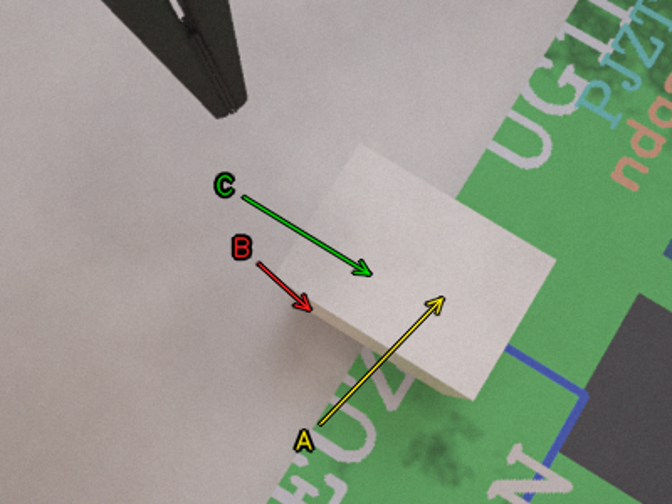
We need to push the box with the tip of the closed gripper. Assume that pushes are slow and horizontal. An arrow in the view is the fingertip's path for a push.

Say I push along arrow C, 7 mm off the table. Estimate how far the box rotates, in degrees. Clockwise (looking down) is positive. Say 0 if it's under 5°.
0
